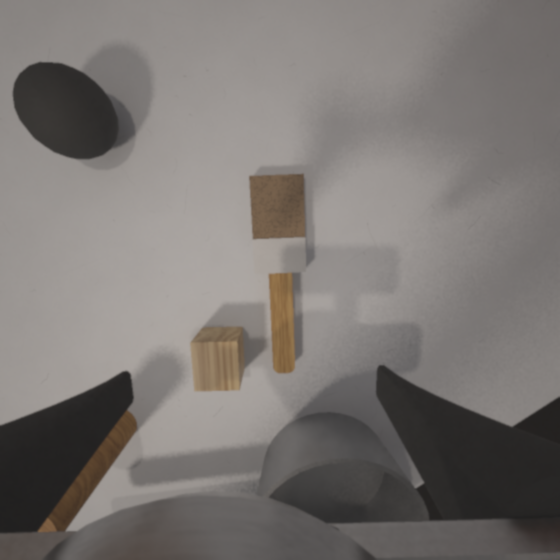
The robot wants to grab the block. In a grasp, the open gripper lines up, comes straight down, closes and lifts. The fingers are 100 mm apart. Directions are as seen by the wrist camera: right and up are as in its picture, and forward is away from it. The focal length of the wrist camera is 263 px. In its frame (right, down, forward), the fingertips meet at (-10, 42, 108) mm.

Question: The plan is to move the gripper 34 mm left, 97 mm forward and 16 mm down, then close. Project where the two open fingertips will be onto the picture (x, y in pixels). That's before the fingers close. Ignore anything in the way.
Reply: (159, 356) and (287, 353)

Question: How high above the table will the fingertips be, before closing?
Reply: 18 mm

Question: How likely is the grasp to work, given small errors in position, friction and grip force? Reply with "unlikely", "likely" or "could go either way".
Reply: likely

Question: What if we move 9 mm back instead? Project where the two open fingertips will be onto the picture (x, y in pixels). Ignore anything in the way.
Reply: (118, 396) and (385, 389)

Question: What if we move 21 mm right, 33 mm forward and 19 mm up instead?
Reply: (206, 325) and (393, 321)
